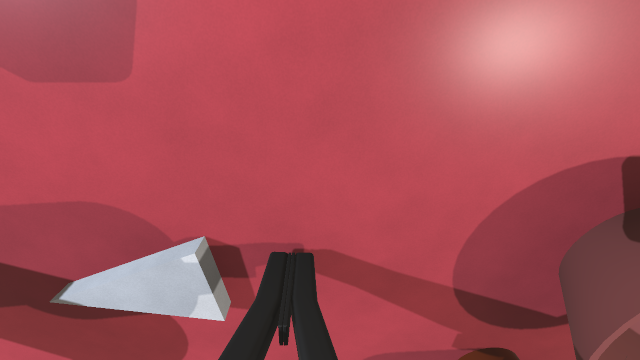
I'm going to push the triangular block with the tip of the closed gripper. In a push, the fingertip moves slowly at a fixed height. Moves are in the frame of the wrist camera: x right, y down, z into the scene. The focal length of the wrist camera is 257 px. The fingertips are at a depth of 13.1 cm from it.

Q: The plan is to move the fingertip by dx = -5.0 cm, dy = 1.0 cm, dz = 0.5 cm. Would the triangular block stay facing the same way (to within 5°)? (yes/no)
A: yes
